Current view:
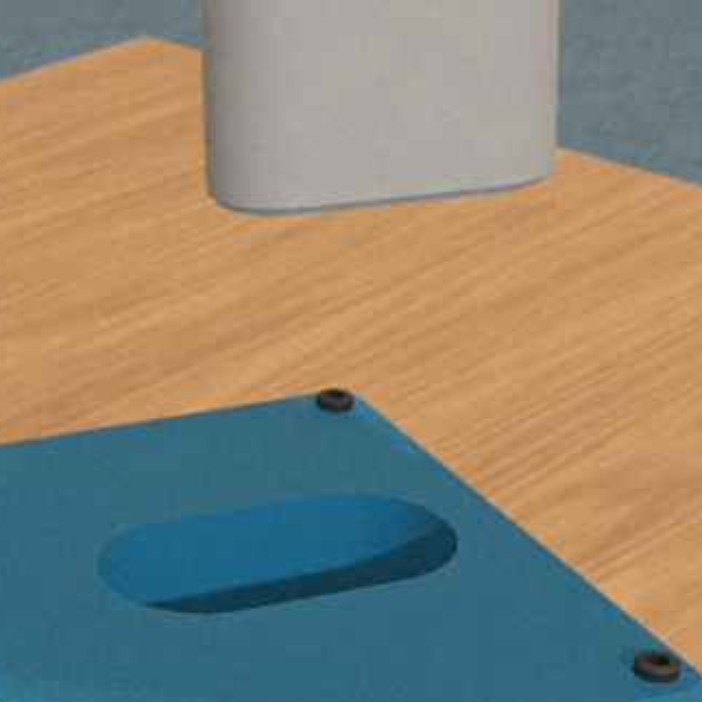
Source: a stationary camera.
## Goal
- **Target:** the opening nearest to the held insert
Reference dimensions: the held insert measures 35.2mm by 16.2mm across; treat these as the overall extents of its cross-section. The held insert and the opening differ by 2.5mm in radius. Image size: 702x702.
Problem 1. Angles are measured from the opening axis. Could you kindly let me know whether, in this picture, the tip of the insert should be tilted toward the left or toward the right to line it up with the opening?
The tip should be tilted toward the left.

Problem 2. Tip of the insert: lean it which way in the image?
Left

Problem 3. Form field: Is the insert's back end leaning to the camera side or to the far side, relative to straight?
The back end leans 4° to the far side.

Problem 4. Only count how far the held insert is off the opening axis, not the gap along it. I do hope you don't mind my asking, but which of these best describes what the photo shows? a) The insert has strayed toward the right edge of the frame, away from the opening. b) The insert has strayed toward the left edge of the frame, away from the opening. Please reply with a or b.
a

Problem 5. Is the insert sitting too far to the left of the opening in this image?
No

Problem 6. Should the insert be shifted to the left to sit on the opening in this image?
Yes

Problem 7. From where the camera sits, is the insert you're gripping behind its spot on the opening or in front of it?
Behind

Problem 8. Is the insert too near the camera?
No

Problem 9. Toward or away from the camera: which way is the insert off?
Away from the camera
